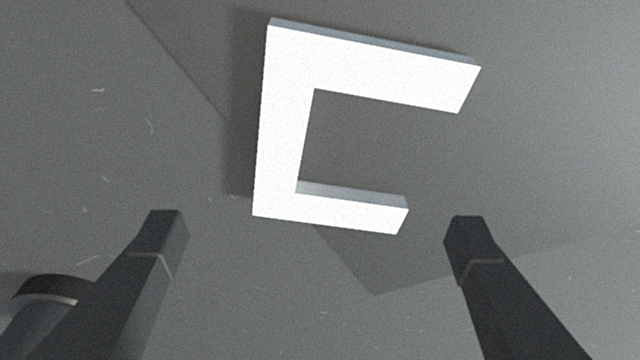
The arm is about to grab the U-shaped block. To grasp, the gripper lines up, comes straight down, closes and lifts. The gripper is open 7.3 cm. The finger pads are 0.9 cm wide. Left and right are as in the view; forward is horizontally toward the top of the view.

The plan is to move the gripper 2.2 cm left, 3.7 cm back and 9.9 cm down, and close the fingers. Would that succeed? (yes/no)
yes

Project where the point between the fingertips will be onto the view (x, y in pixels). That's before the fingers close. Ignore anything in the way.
(282, 139)
